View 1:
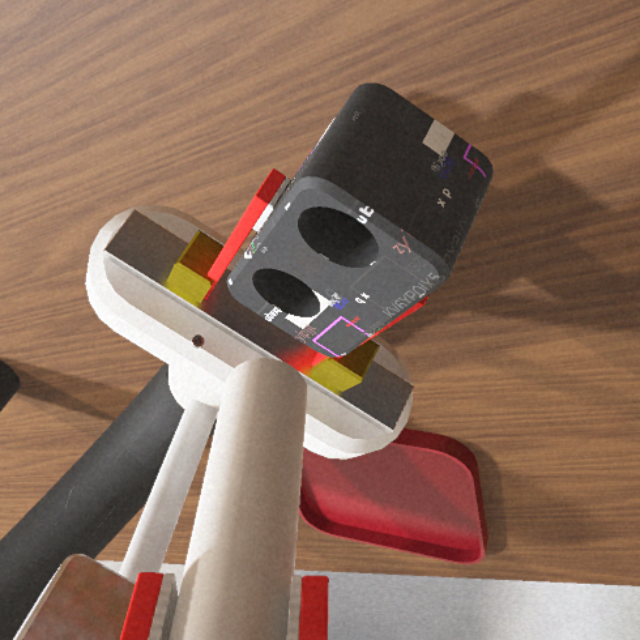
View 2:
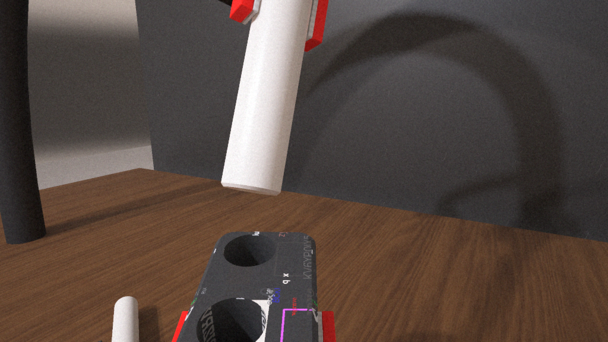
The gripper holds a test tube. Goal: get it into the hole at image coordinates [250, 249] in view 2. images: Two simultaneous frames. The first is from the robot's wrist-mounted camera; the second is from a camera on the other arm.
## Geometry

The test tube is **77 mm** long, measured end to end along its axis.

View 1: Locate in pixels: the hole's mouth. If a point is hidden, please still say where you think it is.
(337, 238)
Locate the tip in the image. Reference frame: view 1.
(266, 388)
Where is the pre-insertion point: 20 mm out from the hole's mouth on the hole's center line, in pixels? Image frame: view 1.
(301, 304)
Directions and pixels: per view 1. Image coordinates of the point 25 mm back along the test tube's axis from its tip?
(255, 468)
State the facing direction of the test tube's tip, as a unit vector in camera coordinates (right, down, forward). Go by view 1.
[0.01, -0.50, 0.87]
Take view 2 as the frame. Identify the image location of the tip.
(250, 191)
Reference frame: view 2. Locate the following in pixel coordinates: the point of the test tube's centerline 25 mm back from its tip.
(263, 115)
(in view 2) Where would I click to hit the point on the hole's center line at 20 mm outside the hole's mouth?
(246, 205)
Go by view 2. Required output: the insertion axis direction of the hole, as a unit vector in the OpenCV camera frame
[0.00, 0.91, 0.41]
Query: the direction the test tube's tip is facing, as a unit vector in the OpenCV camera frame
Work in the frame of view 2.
[-0.16, 0.98, -0.13]
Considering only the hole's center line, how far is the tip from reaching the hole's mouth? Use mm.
35 mm
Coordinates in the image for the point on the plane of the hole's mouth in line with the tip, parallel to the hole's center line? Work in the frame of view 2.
(256, 277)
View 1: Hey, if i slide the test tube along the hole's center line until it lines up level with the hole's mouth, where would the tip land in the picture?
(328, 275)
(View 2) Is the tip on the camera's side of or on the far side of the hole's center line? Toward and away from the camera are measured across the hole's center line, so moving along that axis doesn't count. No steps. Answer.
Camera's side
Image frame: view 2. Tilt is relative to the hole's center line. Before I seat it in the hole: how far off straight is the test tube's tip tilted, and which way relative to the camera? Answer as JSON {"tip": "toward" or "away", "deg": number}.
{"tip": "toward", "deg": 30}
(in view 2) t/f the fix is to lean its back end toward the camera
true
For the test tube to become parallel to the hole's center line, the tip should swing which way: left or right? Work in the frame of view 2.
Right
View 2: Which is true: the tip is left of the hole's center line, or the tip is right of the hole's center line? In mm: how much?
2 mm right
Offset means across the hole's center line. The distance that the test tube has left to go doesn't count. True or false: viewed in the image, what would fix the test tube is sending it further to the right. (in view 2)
False
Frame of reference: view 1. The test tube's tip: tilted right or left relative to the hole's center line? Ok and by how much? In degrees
13 deg left
